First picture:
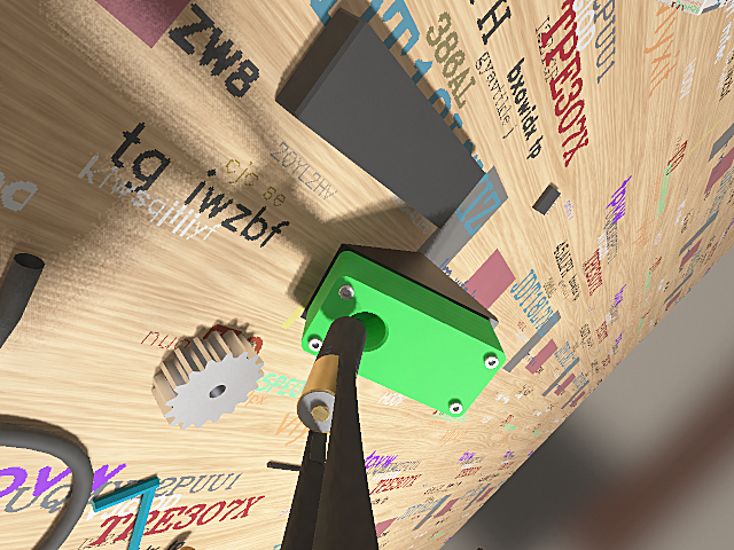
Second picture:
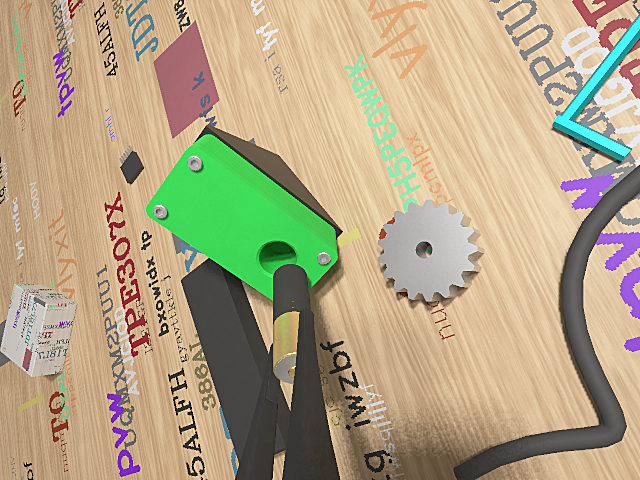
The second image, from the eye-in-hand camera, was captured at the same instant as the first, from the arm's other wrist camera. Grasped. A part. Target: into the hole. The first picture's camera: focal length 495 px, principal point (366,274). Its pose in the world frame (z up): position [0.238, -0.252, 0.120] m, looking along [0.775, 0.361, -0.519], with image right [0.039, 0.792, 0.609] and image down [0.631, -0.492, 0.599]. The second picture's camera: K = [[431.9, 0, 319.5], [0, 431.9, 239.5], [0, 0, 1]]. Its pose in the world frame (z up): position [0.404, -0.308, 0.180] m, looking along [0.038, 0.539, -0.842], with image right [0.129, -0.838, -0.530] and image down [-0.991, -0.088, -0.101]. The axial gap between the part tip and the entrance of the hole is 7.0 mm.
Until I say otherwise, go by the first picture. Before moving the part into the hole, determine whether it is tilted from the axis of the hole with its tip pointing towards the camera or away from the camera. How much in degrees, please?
Away, 5 deg
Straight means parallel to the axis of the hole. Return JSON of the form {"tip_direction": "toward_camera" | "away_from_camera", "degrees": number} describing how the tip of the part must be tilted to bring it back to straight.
{"tip_direction": "toward_camera", "degrees": 5}
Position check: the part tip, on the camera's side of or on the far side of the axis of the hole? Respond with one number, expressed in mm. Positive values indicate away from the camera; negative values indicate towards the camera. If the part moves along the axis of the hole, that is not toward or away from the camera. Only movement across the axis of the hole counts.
-3.2
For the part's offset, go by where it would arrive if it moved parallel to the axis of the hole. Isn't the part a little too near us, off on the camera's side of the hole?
Yes
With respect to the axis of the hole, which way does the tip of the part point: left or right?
Right
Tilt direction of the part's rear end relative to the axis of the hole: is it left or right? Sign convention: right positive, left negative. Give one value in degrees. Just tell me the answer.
-7
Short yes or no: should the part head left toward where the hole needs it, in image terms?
No
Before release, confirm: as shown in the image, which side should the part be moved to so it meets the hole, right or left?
Right
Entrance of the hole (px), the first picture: (364,331)
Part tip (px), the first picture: (347,333)
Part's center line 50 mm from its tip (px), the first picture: (321,411)
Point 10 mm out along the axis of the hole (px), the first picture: (364,345)
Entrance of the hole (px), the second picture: (277,260)
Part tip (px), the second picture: (290,277)
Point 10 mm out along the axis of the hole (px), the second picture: (275,271)
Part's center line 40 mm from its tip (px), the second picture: (294,346)
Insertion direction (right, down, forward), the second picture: [0.00, -0.41, 0.91]
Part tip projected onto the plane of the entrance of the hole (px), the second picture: (291,269)
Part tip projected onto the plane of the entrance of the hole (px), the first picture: (348,323)
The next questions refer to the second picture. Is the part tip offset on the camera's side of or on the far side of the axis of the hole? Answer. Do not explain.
Far side
